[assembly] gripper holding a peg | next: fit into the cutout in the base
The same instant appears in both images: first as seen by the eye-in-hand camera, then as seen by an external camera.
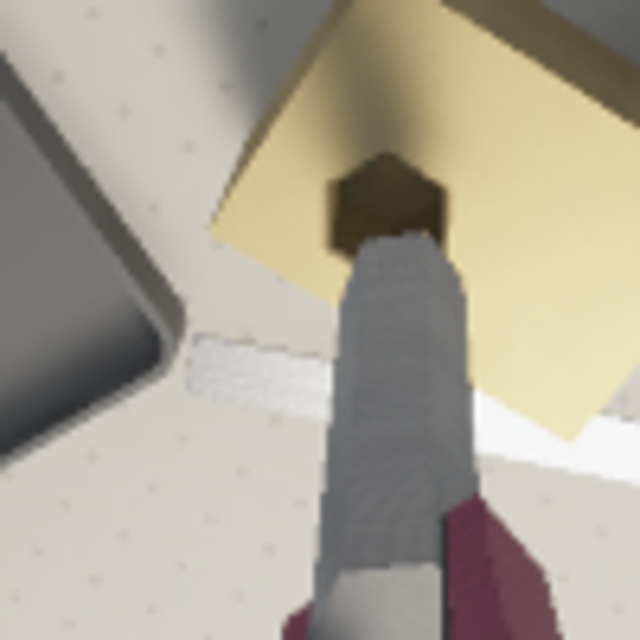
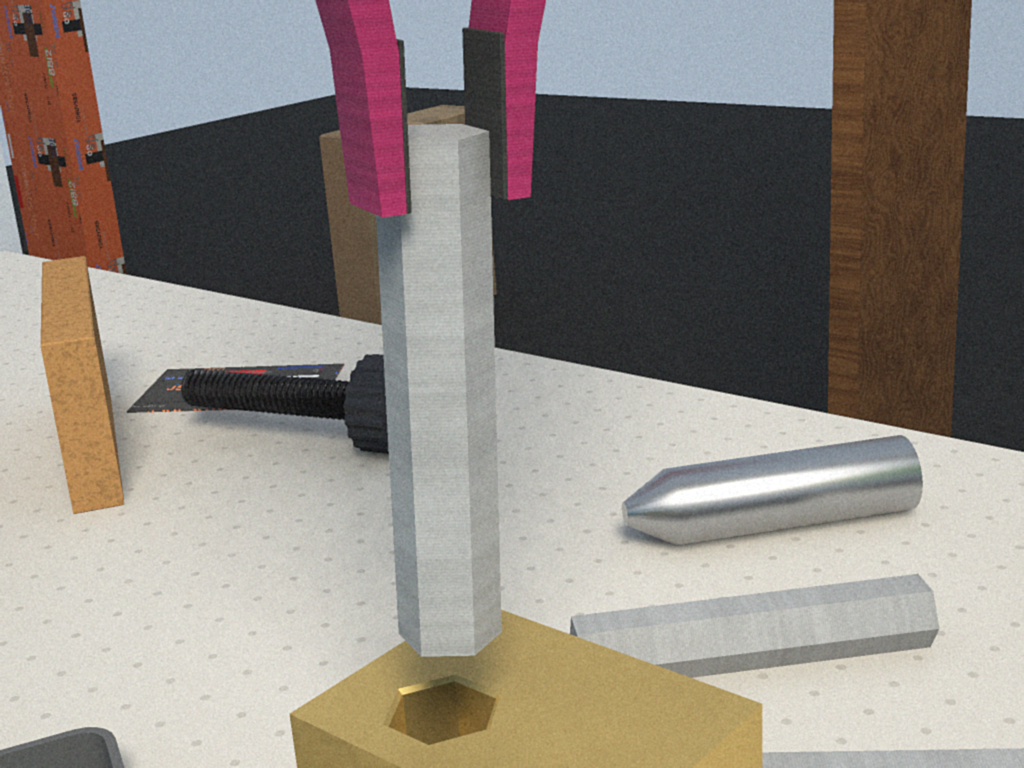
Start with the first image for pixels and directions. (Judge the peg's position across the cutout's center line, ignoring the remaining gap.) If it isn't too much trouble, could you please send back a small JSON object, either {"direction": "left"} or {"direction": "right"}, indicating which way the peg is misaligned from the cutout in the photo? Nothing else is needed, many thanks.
{"direction": "right"}
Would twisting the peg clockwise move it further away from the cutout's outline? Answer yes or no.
Yes
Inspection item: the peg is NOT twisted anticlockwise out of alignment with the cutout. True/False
True
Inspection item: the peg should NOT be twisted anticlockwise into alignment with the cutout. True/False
False
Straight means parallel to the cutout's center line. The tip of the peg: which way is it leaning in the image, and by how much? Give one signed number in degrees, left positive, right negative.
2°
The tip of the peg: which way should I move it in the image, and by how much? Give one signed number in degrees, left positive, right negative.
-2°
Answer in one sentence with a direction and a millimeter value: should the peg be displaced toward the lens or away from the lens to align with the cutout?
It should be displaced 3 mm toward the lens.
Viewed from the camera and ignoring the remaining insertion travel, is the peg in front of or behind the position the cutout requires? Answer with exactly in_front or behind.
behind
